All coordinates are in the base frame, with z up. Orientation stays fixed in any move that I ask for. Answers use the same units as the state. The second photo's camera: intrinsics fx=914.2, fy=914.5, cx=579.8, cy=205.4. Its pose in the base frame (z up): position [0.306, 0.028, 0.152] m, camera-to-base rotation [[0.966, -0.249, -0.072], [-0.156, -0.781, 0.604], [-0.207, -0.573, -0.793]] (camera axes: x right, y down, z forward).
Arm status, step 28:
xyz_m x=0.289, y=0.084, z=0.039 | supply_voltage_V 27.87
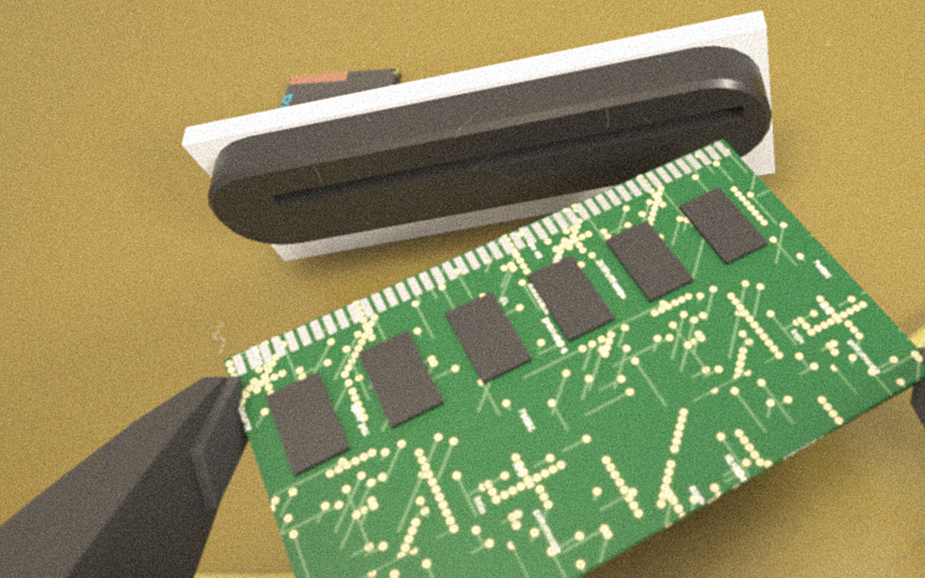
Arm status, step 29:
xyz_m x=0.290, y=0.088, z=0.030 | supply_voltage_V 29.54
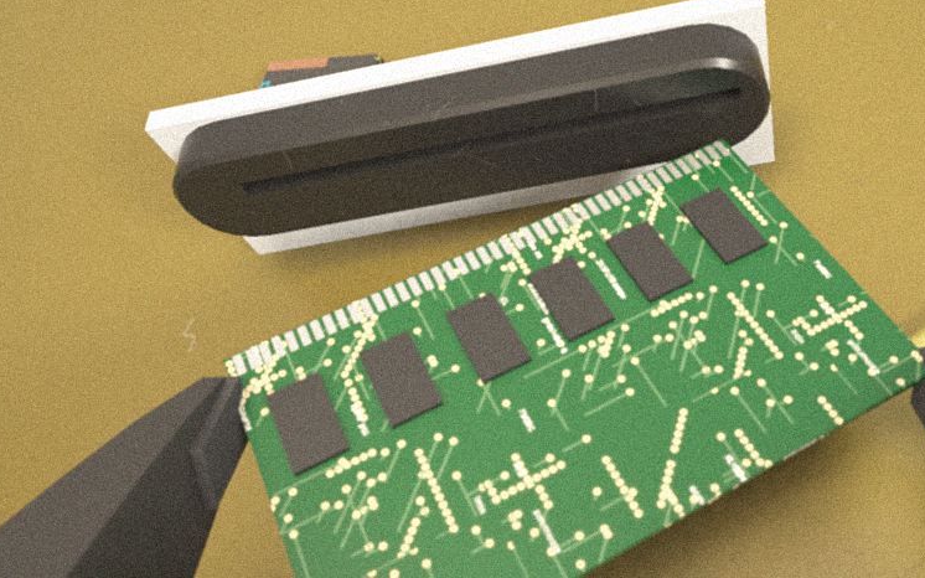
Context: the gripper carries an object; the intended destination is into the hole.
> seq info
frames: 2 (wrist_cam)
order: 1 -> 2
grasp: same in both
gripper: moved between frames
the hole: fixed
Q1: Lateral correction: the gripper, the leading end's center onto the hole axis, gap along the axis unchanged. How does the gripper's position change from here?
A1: x=-0.002, y=0.000, z=0.000
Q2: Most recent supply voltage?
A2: 29.54 V
